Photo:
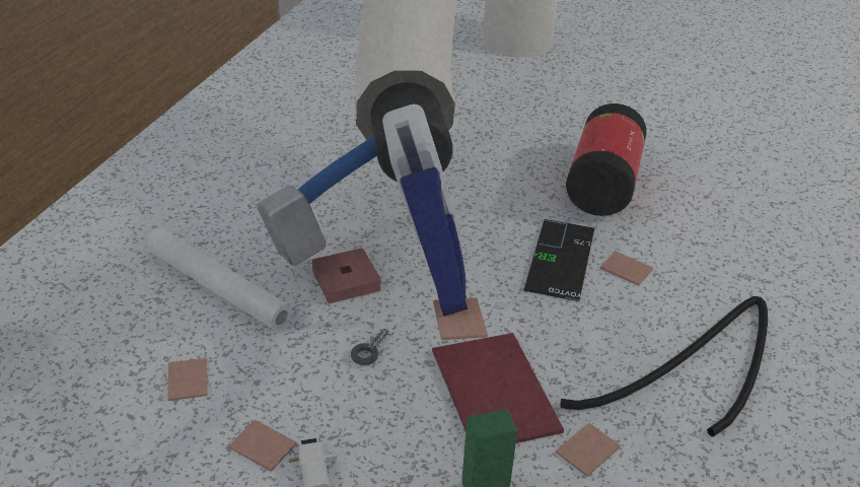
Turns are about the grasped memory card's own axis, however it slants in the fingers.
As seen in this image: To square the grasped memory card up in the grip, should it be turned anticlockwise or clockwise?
Anticlockwise
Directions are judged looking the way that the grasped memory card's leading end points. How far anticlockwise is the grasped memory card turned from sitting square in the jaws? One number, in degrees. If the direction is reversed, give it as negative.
18
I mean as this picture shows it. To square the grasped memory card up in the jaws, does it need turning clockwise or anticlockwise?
Anticlockwise
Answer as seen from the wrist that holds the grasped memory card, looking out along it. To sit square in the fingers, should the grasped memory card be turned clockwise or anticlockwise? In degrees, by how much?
Clockwise, 18 deg
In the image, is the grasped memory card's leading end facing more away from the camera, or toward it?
Toward
